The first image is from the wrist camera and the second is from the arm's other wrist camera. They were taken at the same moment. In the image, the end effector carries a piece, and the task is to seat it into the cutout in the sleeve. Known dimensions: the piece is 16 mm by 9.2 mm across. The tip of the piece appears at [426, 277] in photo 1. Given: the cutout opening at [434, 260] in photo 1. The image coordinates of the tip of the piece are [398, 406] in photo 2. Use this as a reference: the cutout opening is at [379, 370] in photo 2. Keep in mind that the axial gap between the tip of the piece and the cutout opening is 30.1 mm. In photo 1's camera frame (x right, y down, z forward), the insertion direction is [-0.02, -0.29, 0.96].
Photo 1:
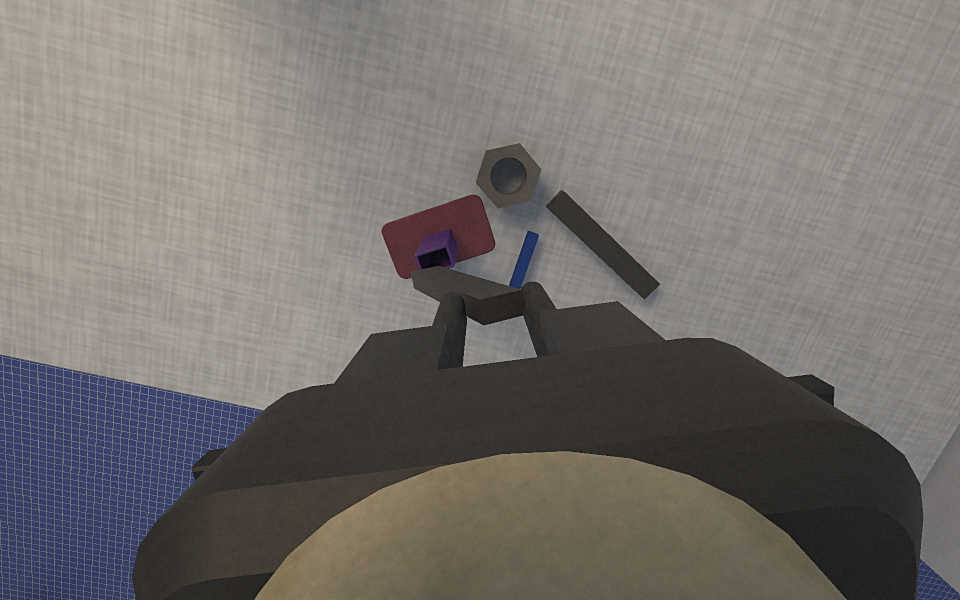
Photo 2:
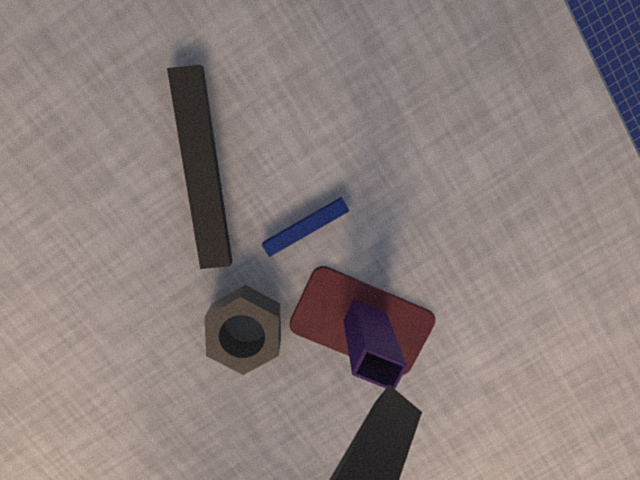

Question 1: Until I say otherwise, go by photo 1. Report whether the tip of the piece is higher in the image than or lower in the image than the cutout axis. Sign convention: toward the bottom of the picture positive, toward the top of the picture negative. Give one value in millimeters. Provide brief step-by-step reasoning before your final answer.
Tip at [426, 277], cutout at [434, 260]
Gap along the axis ≈ 30.1 mm
Pushed straight in, it lands at [430, 264]
Its miss has a component of 3.9 px toward the bottom of the picture
Scale that way ≈ 1.62 px/mm
Offset = 3.9 / 1.62 = 2.4 mm
So: 2.4
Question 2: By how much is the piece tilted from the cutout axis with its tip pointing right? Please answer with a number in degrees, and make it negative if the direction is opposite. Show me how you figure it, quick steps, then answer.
Tip at [426, 277]
50 mm back along its center line: [455, 288]
If it were straight, that would be at [416, 304]
The difference has a component of 38.8 px right
At about 2.25 px/mm, that's 38.8 / 2.25 = 17.2 mm
Its rear end leans asin(17.2 / 50) = 20° that way, so its tip points left
So: -20
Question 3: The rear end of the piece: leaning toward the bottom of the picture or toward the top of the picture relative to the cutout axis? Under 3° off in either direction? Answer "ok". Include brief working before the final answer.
Tip at [426, 277]
50 mm back along its center line: [455, 288]
If it were straight, that would be at [416, 304]
The difference has a component of 13.8 px toward the top of the picture
At about 2.16 px/mm, that's 13.8 / 2.16 = 6.4 mm
Its rear end leans asin(6.4 / 50) = 7° that way, so its tip points toward the bottom of the picture
So: Up
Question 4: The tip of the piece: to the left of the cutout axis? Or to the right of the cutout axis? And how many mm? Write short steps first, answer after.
Tip at [426, 277], cutout at [434, 260]
Gap along the axis ≈ 30.1 mm
Pushed straight in, it lands at [430, 264]
Its miss has a component of 4.0 px left
Scale that way ≈ 1.66 px/mm
Offset = 4.0 / 1.66 = 2.4 mm
So: 2.4 mm left
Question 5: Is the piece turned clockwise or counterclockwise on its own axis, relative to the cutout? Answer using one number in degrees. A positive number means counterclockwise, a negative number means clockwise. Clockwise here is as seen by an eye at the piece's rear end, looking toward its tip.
-10
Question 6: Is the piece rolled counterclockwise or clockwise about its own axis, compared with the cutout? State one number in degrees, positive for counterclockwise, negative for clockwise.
-10
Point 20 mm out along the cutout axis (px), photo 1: [432, 268]
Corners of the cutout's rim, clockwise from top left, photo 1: [417, 256], [445, 247], [452, 264], [423, 274]
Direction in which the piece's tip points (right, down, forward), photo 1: [-0.36, -0.15, 0.92]
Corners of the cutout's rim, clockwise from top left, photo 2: [366, 351], [403, 366], [392, 388], [355, 373]
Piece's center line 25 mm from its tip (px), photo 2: [385, 434]
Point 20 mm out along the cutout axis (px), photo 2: [386, 393]
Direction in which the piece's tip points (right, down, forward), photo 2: [0.31, -0.09, 0.95]
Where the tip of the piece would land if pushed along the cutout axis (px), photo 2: [387, 369]
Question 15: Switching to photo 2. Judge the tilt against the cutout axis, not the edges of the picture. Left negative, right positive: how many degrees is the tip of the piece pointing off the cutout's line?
17°
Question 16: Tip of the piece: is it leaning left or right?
Right.
